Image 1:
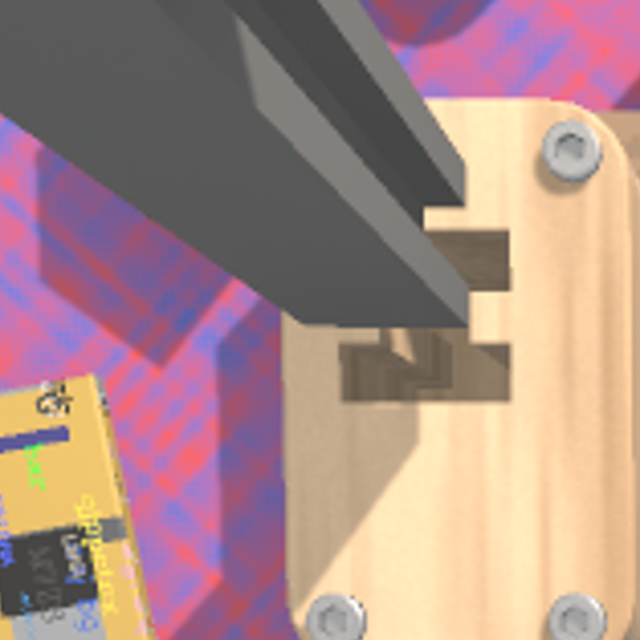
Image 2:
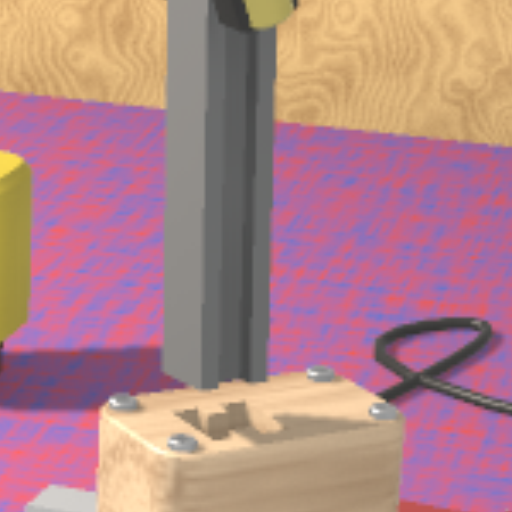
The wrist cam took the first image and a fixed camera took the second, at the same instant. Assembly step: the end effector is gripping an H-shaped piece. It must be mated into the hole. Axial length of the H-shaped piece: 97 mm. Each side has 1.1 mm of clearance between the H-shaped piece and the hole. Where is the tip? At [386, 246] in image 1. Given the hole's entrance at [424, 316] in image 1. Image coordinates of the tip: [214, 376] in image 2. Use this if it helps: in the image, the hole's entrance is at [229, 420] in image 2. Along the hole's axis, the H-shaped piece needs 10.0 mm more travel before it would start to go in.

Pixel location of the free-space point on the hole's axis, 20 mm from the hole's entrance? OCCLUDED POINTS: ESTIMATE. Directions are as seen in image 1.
[358, 267]

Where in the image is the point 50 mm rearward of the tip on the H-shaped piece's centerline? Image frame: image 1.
[186, 40]

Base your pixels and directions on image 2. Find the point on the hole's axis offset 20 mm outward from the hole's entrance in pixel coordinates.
[235, 324]

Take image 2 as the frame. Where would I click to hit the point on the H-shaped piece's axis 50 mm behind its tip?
[219, 123]

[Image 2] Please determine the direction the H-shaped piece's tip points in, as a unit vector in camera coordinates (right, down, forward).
[-0.02, 0.93, 0.36]

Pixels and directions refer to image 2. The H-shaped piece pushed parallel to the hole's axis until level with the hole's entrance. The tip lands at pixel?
[212, 424]

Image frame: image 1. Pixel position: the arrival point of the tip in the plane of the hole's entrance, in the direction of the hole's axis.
[418, 272]

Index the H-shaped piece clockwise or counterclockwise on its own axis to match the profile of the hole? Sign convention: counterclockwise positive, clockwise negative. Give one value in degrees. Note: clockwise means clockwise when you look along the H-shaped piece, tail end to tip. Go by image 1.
0.0

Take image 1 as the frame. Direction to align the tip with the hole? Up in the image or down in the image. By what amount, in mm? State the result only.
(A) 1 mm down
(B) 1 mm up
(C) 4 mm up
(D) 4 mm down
D

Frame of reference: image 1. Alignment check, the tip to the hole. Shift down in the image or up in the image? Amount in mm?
down, 4 mm

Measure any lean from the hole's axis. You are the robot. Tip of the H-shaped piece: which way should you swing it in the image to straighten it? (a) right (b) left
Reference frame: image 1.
a

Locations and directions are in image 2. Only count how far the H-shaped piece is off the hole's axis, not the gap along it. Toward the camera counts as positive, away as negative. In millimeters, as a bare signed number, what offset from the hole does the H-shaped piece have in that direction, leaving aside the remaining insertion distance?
3
